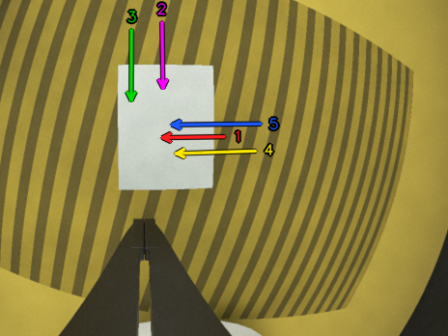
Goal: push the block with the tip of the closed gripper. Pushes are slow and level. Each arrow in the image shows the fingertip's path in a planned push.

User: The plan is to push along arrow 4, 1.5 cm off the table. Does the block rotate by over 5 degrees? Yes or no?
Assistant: Yes
